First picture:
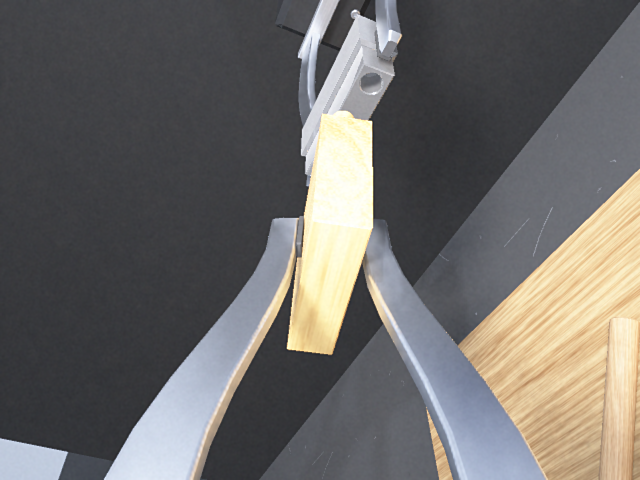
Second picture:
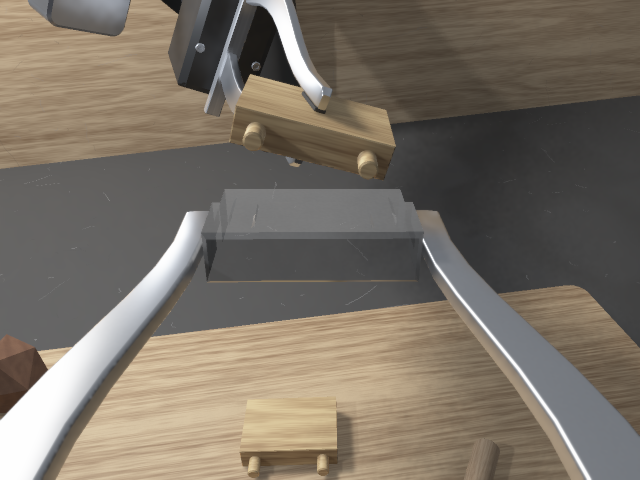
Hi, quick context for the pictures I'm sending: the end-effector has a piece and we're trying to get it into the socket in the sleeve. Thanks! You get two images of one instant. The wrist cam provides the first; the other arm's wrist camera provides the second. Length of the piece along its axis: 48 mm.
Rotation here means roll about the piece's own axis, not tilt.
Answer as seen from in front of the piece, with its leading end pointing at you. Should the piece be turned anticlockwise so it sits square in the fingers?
no
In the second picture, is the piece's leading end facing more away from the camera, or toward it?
toward
